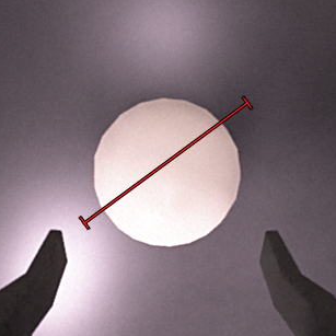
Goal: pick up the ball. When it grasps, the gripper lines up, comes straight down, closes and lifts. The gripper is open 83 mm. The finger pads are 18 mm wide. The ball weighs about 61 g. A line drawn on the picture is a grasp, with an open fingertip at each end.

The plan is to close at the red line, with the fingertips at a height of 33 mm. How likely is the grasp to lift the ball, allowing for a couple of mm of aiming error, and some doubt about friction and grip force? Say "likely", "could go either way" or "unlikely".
likely
